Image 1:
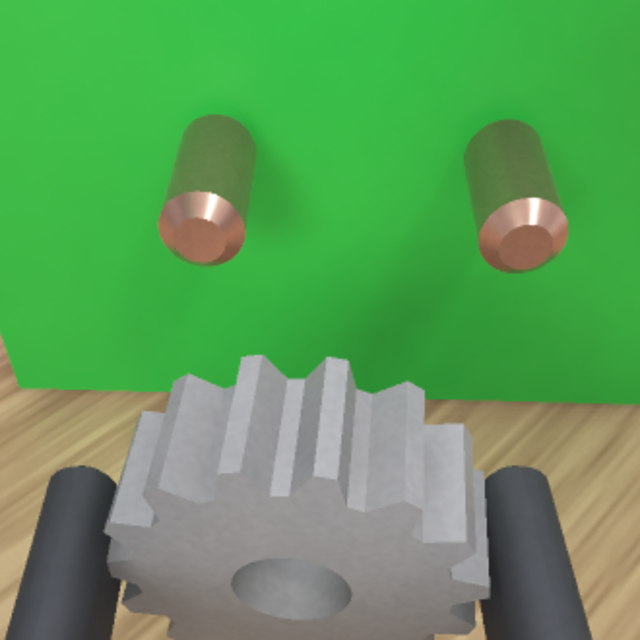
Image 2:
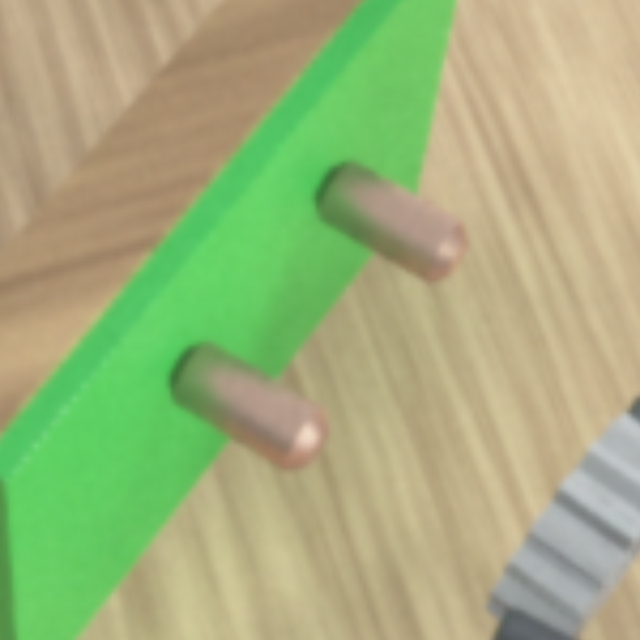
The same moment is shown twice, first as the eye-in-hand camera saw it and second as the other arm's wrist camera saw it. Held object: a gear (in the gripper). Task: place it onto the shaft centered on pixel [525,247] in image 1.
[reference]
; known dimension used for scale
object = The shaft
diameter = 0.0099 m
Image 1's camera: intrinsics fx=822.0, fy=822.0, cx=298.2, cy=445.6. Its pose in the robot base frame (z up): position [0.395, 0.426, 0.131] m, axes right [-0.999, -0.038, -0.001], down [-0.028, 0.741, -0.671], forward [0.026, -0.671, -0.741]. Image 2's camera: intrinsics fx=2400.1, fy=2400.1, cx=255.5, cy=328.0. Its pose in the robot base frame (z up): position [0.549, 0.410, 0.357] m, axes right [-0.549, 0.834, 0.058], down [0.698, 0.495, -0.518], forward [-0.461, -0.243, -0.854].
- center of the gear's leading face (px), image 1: (304, 480)
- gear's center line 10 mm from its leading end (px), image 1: (293, 574)
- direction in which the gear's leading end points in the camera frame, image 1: [0.10, -0.77, 0.63]
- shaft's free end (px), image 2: (458, 259)
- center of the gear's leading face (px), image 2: (555, 511)
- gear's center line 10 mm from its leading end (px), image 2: (617, 555)
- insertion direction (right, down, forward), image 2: [-0.83, -0.50, 0.24]
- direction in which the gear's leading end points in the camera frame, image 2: [-0.79, -0.56, 0.23]
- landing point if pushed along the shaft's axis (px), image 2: (365, 398)
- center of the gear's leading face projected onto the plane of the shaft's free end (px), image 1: (313, 282)
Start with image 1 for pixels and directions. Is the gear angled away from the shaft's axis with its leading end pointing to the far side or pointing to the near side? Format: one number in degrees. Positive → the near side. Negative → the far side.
2
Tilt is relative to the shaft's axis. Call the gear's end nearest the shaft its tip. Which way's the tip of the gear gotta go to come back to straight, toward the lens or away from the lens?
Away
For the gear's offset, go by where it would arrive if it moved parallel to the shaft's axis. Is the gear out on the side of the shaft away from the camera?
Yes
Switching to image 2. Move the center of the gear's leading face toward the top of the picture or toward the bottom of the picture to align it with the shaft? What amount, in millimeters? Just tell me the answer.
23.0 mm up
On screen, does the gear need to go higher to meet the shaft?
Yes
